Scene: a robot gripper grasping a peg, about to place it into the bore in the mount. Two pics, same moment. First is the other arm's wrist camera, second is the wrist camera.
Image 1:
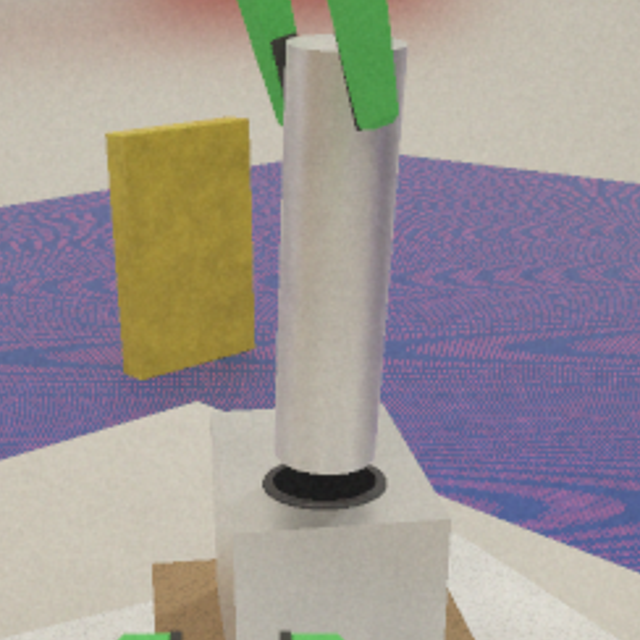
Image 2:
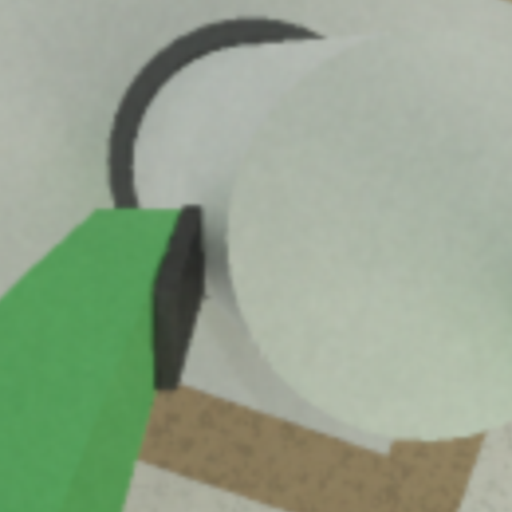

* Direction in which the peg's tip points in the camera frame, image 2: [-0.18, 0.02, 0.98]
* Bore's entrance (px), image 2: [252, 161]
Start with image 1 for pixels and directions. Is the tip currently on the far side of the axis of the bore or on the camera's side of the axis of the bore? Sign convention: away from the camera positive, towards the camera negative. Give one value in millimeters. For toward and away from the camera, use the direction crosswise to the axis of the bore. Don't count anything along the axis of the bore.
0.0
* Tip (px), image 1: [324, 450]
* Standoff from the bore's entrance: 9.0 mm
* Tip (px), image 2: [253, 165]
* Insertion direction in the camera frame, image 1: [0.03, 0.90, 0.44]
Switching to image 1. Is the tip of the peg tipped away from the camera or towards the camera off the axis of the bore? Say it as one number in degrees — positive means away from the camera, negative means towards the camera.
4.7
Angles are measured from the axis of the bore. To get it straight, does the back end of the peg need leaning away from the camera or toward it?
Away from the camera
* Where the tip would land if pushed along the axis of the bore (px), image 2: [252, 161]
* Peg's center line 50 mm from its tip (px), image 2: [312, 188]
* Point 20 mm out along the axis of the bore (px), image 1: [324, 414]
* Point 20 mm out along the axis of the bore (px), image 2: [255, 169]
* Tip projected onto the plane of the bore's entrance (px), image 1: [324, 479]
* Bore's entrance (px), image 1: [324, 479]
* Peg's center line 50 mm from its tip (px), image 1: [333, 282]
